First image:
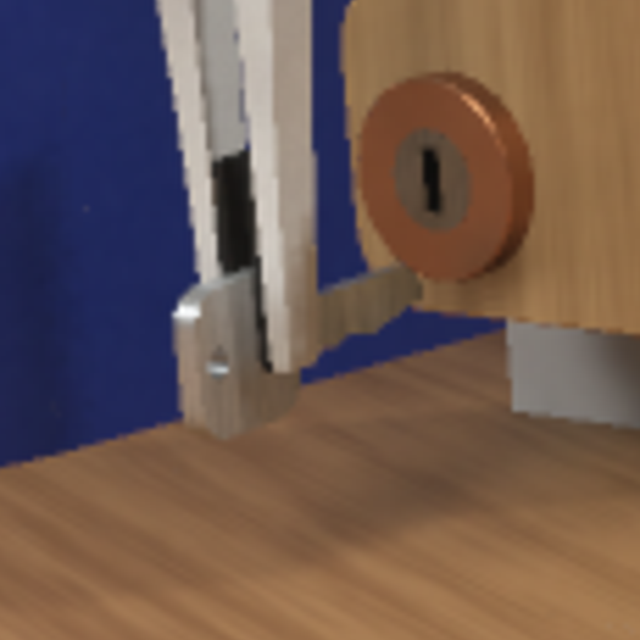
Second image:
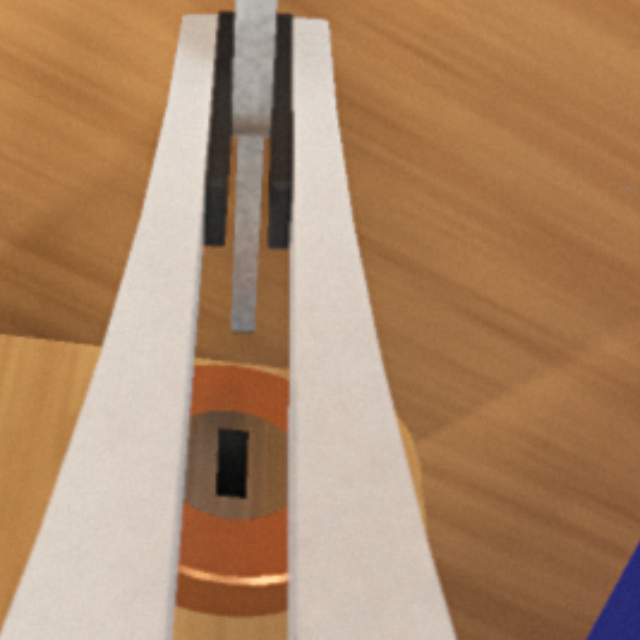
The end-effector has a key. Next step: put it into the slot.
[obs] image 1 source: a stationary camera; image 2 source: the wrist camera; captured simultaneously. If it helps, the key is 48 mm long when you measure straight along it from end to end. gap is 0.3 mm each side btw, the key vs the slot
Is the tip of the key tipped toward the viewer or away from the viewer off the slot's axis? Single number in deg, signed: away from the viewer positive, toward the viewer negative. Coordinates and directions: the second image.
1
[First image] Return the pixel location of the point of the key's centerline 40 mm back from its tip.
(229, 356)
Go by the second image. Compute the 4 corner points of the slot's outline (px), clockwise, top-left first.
(218, 428), (248, 431), (246, 499), (214, 496)
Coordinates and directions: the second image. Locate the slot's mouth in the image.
(232, 462)
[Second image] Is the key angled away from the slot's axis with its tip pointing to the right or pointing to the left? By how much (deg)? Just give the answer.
right, 6°
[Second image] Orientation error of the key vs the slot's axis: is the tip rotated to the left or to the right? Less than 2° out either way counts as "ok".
right
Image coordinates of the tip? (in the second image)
(243, 325)
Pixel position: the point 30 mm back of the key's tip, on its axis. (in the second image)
(253, 81)
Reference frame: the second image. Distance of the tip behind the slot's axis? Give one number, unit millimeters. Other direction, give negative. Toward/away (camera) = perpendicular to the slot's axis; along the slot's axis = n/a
14.4
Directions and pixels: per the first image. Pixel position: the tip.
(415, 290)
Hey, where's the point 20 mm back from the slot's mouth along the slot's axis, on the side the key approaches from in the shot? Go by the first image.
(330, 209)
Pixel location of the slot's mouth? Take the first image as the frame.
(432, 180)
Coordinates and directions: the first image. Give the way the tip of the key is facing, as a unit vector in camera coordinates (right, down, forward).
[0.48, -0.19, 0.85]
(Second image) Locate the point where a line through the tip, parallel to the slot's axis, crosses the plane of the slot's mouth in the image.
(236, 363)
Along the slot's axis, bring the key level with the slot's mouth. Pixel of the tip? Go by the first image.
(441, 282)
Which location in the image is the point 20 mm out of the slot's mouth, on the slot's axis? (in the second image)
(262, 306)
